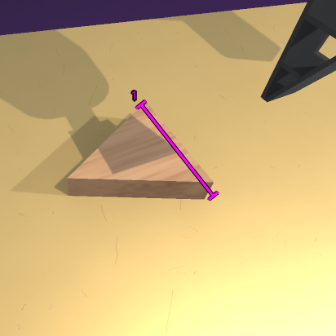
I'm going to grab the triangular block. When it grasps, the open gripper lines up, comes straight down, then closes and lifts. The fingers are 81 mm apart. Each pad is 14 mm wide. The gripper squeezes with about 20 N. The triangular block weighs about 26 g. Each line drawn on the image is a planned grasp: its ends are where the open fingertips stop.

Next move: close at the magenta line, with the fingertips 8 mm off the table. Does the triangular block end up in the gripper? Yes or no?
Yes
